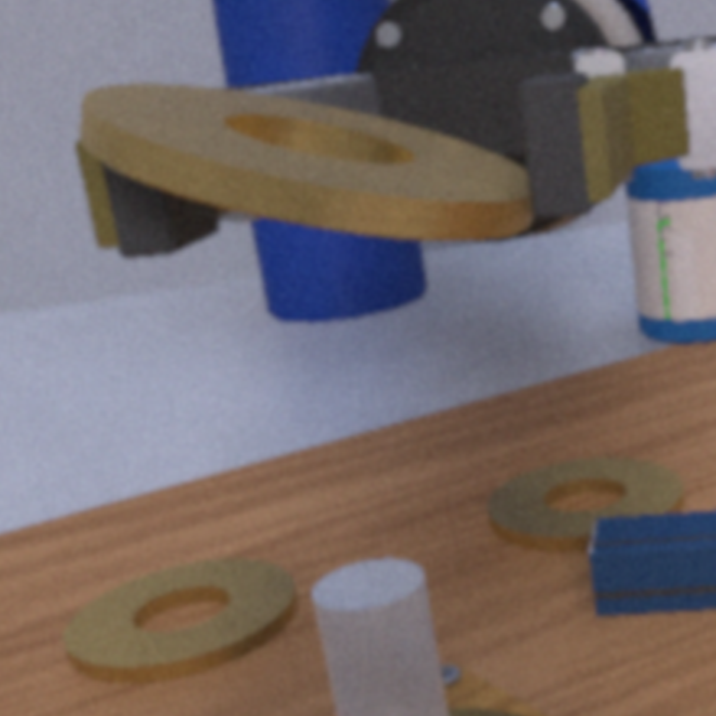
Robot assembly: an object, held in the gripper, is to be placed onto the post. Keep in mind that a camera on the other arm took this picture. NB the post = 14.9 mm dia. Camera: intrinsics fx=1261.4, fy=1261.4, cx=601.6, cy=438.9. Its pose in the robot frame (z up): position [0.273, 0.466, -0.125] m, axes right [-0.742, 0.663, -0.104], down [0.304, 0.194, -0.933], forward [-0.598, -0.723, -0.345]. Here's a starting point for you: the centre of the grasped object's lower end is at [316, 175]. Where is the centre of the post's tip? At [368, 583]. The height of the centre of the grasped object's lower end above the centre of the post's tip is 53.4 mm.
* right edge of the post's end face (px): [423, 572]
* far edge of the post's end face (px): [364, 561]
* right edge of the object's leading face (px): [526, 212]
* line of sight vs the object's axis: 79°
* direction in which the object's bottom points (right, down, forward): [-0.22, 0.91, 0.35]
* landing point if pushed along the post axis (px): [387, 567]
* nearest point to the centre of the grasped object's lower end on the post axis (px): [293, 182]

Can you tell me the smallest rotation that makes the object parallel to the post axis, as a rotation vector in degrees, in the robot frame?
[13, 14, 0]

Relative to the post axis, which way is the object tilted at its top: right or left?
right

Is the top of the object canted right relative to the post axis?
yes

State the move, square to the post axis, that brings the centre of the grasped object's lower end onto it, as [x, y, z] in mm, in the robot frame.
[4.3, 2.0, 0.0]

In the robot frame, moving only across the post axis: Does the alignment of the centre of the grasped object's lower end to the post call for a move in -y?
no

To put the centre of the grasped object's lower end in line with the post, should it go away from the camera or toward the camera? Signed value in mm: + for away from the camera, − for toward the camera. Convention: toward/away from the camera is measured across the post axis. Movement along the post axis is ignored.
-3.8

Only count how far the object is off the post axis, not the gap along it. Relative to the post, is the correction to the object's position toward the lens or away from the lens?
Toward the lens

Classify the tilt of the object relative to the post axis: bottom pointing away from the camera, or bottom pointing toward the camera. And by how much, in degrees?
away, 5°

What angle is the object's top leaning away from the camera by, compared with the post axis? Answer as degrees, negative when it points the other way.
-5

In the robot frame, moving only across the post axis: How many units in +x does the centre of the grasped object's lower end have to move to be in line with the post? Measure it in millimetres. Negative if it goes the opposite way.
4.3
